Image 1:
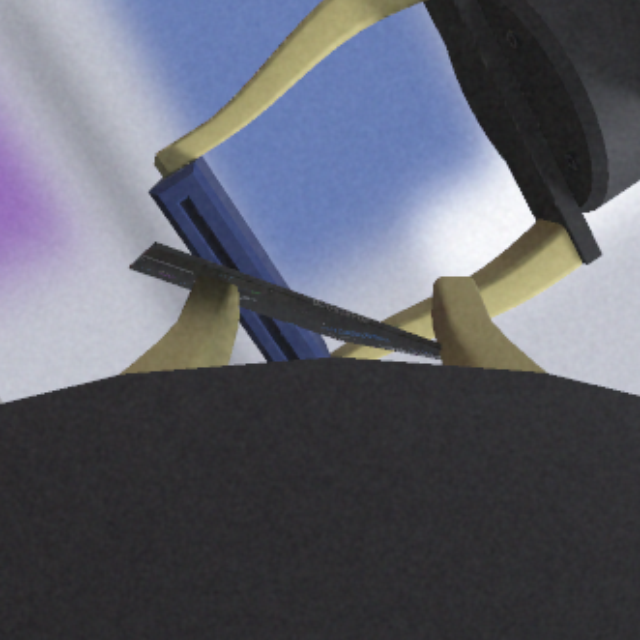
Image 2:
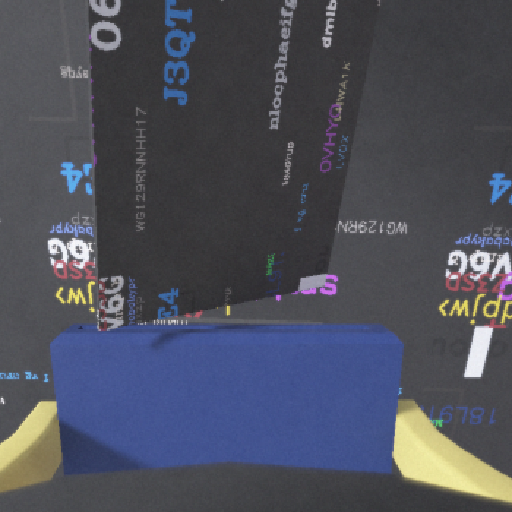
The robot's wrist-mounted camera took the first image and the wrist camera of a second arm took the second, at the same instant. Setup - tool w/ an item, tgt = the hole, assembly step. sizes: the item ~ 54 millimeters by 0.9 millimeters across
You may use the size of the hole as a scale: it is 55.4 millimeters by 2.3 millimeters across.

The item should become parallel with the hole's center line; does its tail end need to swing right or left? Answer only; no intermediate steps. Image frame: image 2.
Left

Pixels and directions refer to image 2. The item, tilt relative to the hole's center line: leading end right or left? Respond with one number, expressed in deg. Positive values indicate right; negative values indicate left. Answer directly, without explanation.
-6

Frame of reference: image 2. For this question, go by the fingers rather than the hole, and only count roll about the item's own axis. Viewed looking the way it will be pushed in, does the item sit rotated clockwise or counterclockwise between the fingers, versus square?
clockwise

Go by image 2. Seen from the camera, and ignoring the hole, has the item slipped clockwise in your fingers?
Yes

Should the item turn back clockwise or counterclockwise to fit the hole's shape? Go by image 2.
clockwise

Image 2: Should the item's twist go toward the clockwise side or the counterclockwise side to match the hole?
clockwise

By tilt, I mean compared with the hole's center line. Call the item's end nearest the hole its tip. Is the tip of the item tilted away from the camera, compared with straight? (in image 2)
Yes

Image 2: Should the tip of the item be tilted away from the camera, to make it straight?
No

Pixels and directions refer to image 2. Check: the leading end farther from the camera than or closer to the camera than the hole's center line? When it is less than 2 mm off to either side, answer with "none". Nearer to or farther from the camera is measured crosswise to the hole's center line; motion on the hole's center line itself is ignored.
Farther

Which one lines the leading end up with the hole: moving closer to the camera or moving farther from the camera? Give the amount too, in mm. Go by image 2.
Closer, 2.6 mm

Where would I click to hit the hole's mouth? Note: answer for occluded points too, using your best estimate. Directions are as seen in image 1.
[248, 296]

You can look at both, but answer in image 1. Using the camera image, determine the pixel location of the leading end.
[239, 304]

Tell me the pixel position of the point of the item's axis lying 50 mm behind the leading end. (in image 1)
[286, 308]

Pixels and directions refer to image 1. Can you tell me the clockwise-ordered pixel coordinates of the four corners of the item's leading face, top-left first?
[135, 267], [335, 335], [334, 339], [134, 271]

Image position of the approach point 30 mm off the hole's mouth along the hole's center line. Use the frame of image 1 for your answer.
[251, 328]

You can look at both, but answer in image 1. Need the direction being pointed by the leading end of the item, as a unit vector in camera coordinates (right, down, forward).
[-0.33, -0.06, 0.94]

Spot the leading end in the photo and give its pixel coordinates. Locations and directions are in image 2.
[225, 305]

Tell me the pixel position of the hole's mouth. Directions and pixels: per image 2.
[224, 327]

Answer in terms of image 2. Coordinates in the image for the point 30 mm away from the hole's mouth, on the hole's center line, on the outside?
[223, 159]

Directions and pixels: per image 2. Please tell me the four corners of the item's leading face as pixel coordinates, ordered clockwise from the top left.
[104, 328], [317, 286], [320, 287], [107, 330]

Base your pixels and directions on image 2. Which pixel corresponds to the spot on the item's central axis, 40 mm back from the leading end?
[247, 69]

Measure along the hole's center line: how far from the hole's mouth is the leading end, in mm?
3.8 mm

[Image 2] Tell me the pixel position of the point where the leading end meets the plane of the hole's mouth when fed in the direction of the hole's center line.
[225, 325]

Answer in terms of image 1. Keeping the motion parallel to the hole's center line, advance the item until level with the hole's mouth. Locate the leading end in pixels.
[239, 301]

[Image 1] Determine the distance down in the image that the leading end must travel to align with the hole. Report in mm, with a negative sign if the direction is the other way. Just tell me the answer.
-1.2

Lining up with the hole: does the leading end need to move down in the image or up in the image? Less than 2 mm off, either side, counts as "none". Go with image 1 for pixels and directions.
none
